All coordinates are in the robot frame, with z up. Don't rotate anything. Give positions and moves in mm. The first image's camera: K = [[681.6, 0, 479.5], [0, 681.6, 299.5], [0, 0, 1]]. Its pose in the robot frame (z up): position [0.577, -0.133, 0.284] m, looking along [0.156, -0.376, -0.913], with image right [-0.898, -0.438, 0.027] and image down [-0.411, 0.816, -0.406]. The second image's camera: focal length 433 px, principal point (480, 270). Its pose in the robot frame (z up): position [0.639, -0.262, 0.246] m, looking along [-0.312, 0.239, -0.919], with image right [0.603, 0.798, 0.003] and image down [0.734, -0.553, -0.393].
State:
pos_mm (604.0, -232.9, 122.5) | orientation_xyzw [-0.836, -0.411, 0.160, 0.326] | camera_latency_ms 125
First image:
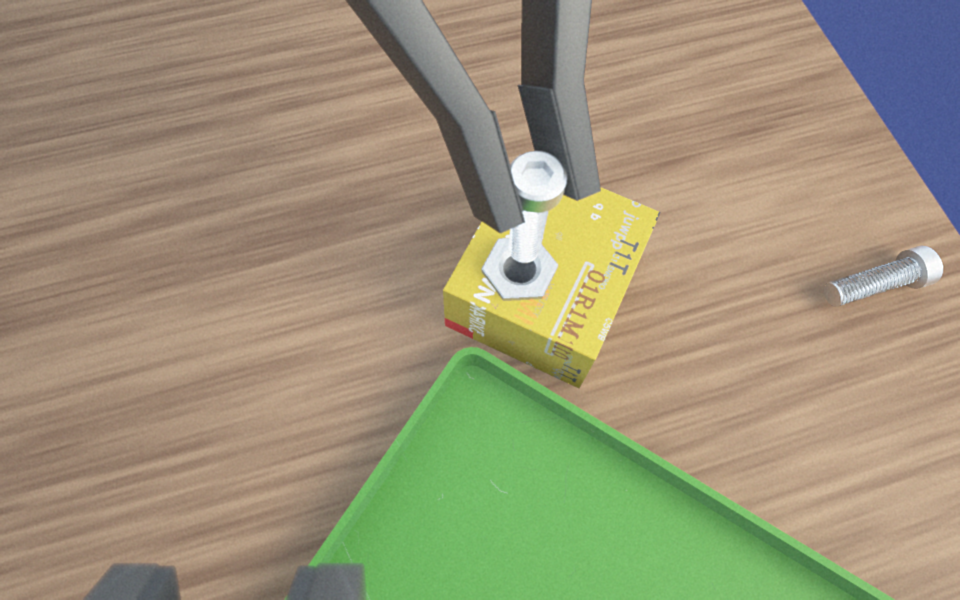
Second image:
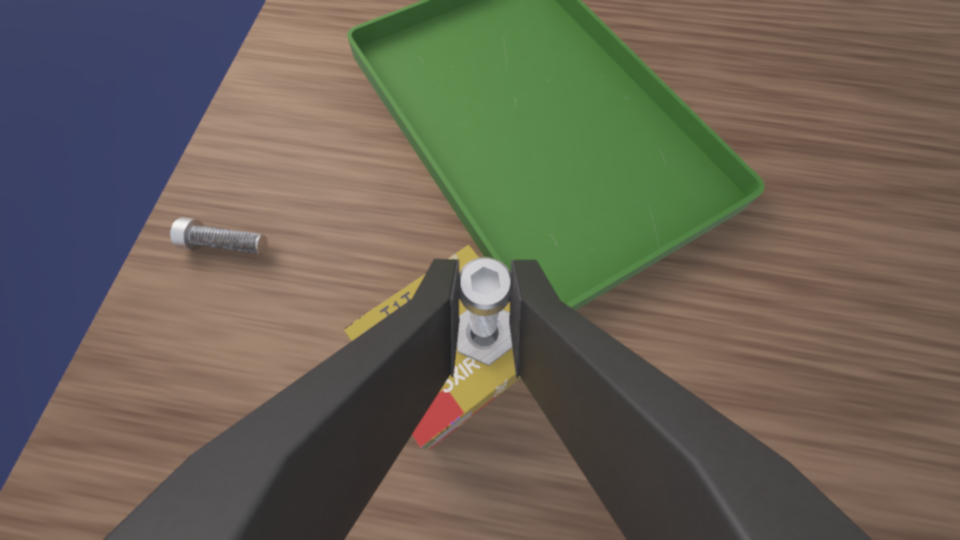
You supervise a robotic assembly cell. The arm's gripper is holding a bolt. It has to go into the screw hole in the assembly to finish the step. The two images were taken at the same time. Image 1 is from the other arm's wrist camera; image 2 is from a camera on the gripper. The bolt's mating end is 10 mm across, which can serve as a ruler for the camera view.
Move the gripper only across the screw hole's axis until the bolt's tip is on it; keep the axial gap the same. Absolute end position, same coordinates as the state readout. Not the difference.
(604.1, -232.4, 122.5)

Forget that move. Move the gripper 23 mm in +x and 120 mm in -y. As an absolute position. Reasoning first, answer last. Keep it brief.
Now at (604.0, -232.9, 122.5)
Move by (23.0, -120.0, 0.0)
x: 604.0 + 23.0 = 627.0
y: -232.9 - 120.0 = -352.9
z: 122.5 + 0.0 = 122.5
So: (627.0, -352.9, 122.5)
